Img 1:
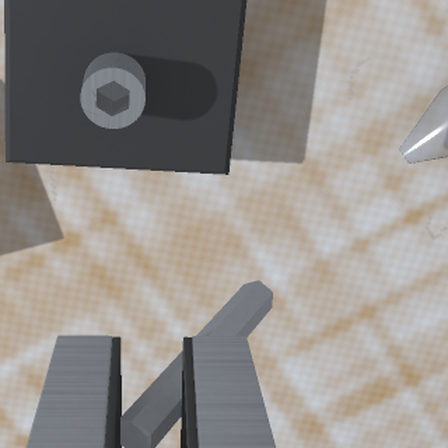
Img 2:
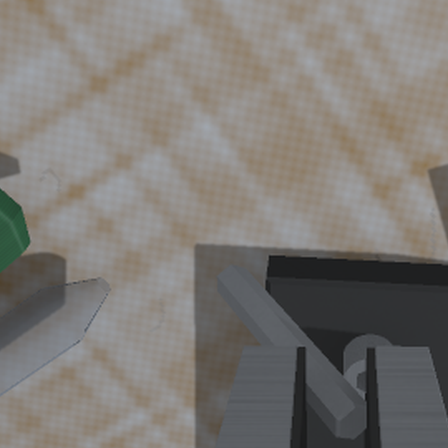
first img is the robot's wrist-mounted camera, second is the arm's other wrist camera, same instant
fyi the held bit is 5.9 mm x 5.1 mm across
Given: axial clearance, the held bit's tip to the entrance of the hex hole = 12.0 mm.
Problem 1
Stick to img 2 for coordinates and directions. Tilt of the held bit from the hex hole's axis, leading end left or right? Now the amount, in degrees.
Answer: Left, 29 deg
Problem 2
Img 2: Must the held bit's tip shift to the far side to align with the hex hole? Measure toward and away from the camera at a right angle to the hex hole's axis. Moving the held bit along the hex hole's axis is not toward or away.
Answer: Yes
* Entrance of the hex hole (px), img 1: (112, 98)
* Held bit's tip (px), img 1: (258, 294)
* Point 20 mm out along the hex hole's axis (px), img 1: (107, 147)
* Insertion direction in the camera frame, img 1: [-0.01, -0.42, 0.91]
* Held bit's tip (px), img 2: (230, 278)
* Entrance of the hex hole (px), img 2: (370, 381)
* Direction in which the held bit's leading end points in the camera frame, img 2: [-0.49, -0.39, 0.78]
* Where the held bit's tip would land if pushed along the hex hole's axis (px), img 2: (238, 244)
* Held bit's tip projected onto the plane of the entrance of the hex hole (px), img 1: (252, 258)
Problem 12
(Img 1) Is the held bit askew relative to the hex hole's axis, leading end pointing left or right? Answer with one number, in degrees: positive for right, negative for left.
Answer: 29
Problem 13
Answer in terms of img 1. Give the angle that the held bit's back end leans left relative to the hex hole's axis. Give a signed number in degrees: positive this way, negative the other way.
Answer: 29
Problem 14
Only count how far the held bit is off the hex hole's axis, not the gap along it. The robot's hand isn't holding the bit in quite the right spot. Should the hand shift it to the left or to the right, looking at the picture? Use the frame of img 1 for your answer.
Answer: It should shift it to the left.
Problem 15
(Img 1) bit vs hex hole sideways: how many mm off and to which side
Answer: 21 mm, right
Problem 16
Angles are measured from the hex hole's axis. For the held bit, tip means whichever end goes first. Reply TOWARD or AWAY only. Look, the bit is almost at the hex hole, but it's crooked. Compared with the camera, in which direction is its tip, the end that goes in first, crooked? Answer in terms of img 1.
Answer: AWAY
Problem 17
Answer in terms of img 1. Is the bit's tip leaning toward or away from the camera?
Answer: It's leaning away from the camera.
